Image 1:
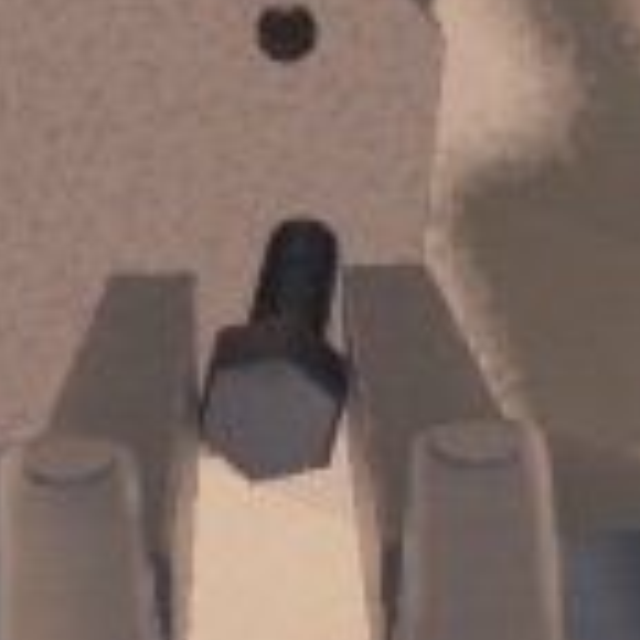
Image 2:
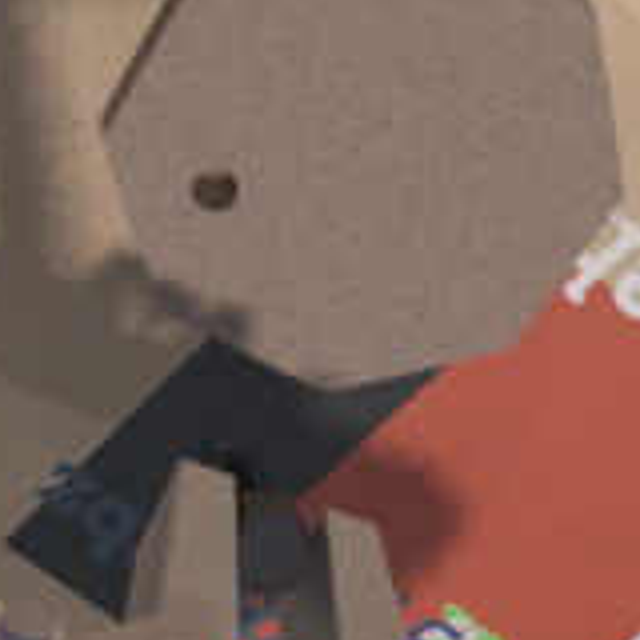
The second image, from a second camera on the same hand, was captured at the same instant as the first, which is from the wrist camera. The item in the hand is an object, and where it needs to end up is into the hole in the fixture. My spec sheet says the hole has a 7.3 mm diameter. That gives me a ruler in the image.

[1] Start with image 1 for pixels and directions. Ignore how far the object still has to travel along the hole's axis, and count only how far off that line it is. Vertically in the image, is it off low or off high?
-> Low
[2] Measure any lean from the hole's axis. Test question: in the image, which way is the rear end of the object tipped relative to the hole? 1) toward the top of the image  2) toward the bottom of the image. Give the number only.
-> 2
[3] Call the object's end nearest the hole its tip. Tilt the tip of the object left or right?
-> Left
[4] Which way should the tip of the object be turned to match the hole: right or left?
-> Left
